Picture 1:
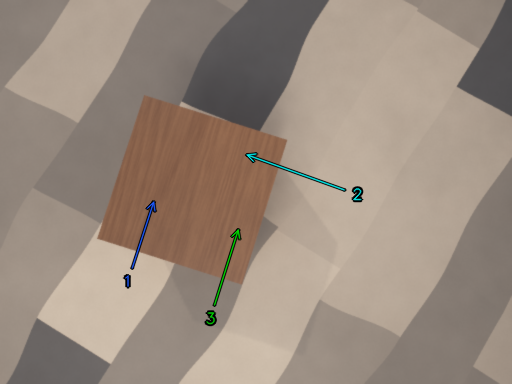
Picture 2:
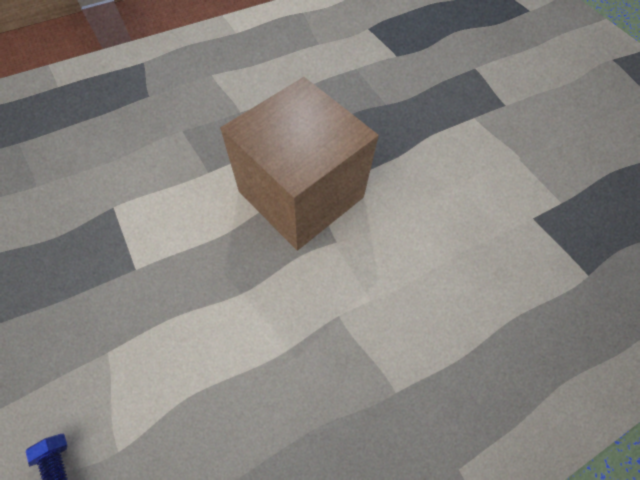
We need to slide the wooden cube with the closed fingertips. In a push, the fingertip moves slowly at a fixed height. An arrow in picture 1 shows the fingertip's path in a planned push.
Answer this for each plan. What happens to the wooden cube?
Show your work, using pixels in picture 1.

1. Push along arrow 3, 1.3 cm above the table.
Center of mass: [204, 191]
Path: [214, 305] to [238, 230]
Looking along the push, its line passes 2.2 cm right of the center of mass.
Pushing on the right turns it counterclockwise.
Answer: It slides, and turns counterclockwise by about 15° (seen from above).
